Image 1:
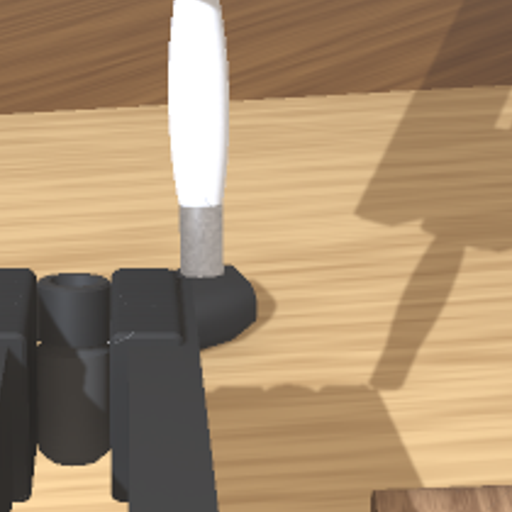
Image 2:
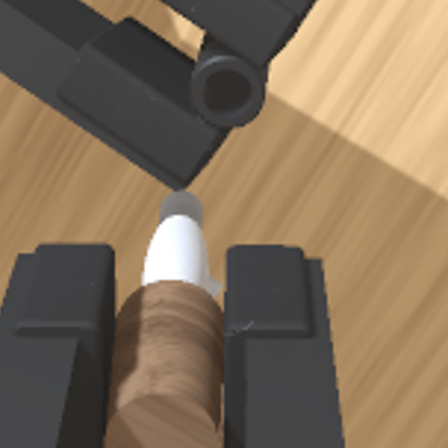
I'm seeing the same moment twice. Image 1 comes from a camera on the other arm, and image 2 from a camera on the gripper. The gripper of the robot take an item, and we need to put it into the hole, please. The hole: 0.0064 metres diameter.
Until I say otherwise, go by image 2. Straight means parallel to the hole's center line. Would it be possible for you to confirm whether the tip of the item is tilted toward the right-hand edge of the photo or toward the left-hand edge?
It is tilted toward the left-hand edge.

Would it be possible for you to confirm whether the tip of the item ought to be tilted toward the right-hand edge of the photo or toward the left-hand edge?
It ought to be tilted toward the right-hand edge.

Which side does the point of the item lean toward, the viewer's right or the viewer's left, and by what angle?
The viewer's left, 3°

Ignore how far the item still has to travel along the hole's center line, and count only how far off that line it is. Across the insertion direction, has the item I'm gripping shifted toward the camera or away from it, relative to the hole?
It has shifted away from the camera.

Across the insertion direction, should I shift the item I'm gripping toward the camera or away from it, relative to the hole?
I should shift it toward the camera.

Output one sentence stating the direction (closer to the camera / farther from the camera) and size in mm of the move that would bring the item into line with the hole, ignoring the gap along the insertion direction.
Move it 17 mm closer to the camera.

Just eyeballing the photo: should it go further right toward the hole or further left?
It should go further right.

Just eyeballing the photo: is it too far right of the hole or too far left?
It's too far left.
